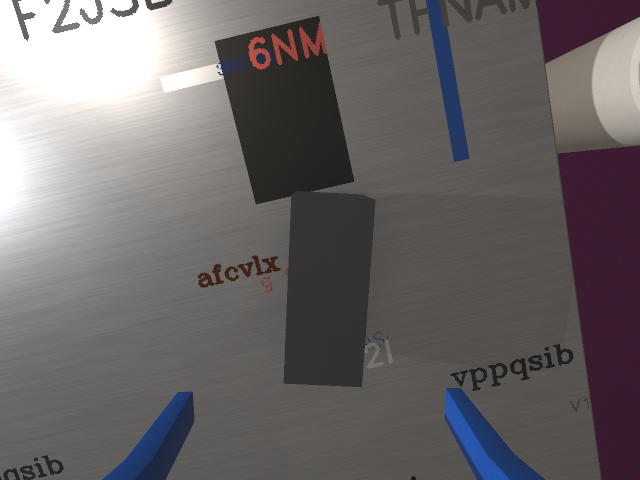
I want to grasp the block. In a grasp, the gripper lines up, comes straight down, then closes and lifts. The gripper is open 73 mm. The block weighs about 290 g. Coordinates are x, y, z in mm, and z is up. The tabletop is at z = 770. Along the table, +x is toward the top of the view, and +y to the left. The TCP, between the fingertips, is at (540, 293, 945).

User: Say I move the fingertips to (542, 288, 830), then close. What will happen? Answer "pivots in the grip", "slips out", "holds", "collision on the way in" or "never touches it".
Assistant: holds
